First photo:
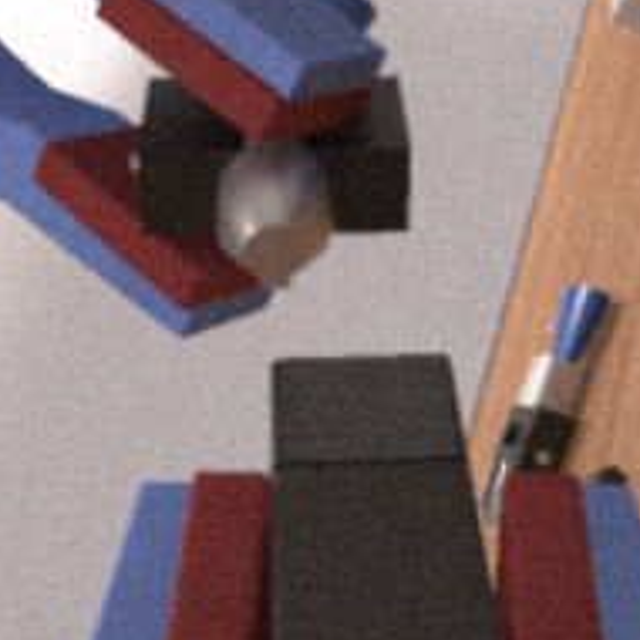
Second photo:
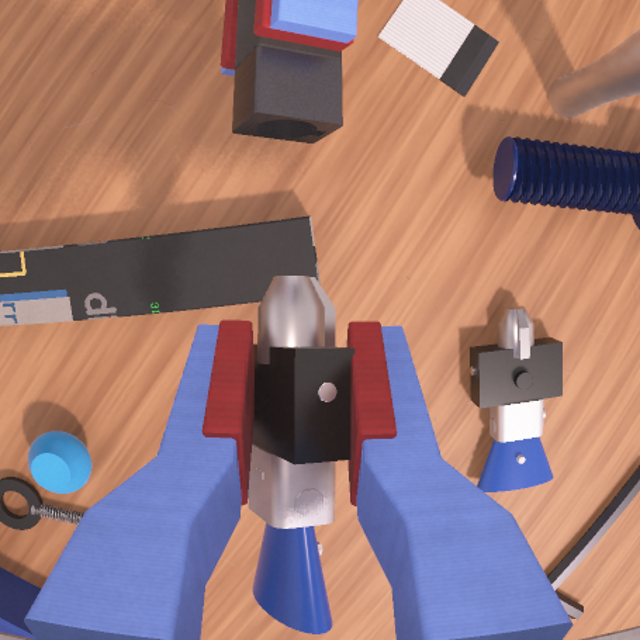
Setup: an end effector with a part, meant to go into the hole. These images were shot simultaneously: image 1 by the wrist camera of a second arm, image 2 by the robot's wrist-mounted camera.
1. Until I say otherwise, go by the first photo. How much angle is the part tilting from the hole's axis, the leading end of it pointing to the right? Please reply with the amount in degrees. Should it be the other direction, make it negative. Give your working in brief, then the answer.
Leading end at (275, 252)
20 mm back along its center line: (274, 156)
If it were straight, that would be at (274, 156)
The difference has a component of 0.0 px to the right
At about 9.37 px/mm, that's 0.0 / 9.37 = 0.0 mm
Its tail end leans asin(0.0 / 20) = 0° that way
Answer: 0
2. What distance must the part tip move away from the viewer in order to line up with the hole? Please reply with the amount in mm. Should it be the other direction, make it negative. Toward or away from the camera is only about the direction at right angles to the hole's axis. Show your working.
The first photo: leading end at (275, 252), hole at (360, 446)
The second photo: leading end at (292, 276), hole at (286, 129)
Let g be the gap along the axis, d the offset away from the first photo's camera, and s the offset to the right in the first photo
s ≈ -6.5 mm
In the first photo it looks 19.1 mm out along the axis: 0.62 g - 0.79 d - 0.03 s = 19.1
In the second photo it looks 25.4 mm out along the axis: 0.95 g + 0.12 d + 0.27 s = 25.4
Solving: g = 28.8 mm, d = -1.4 mm
Answer: 1.4
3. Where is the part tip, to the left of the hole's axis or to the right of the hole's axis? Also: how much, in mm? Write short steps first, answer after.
Leading end at (275, 252), hole at (360, 446)
Gap along the axis ≈ 28.7 mm
Pushed straight in, it lands at (278, 436)
Its miss has a component of 81.7 px to the left
Scale that way ≈ 12.5 px/mm
Offset = 81.7 / 12.5 = 6.5 mm
Answer: left, 6.5 mm
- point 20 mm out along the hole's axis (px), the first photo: (348, 311)
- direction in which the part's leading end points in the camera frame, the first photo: [0.05, 0.39, -0.92]
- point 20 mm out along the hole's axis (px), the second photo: (284, 232)
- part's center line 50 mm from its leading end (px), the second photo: (290, 555)
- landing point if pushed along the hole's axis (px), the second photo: (293, 118)
